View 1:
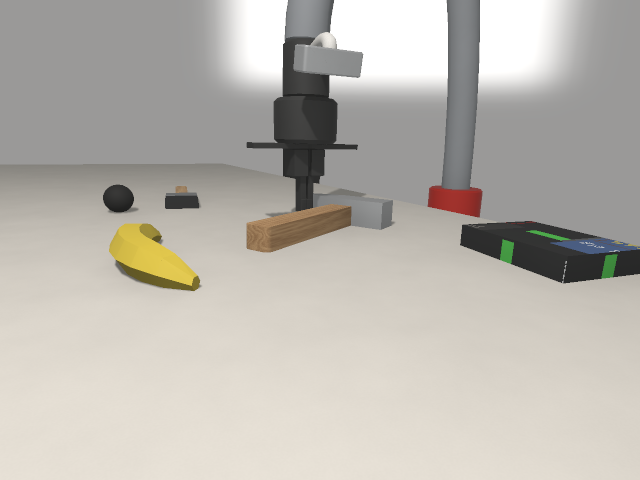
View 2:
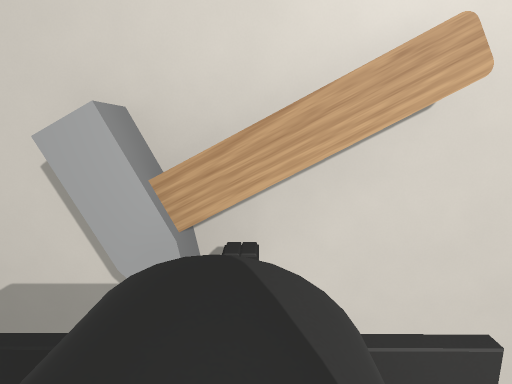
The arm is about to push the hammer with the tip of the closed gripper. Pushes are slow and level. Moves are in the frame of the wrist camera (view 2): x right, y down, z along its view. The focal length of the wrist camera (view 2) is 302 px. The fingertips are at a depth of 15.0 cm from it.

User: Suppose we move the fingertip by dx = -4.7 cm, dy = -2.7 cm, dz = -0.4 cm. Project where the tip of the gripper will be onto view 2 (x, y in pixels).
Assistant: [145, 203]

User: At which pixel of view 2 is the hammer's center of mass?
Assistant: [150, 203]

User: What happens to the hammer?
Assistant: It slides along with almost no turn.

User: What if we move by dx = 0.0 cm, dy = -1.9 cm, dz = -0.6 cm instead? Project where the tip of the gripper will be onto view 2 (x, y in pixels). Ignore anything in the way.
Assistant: [241, 218]

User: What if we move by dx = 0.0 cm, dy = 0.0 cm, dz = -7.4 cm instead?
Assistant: [228, 318]
